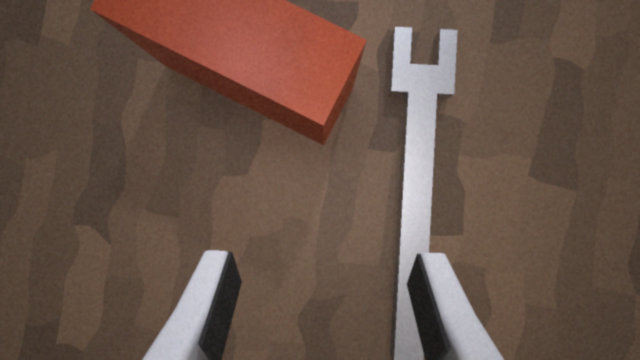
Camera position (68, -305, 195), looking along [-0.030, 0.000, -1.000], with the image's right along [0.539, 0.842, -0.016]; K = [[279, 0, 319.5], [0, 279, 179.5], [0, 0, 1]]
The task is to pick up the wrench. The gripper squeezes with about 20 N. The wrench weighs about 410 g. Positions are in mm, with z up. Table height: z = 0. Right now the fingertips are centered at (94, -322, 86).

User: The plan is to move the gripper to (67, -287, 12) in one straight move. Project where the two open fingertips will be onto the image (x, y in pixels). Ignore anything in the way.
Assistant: (295, 170) and (397, 171)

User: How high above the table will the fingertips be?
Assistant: 12 mm

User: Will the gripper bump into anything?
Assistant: Yes.
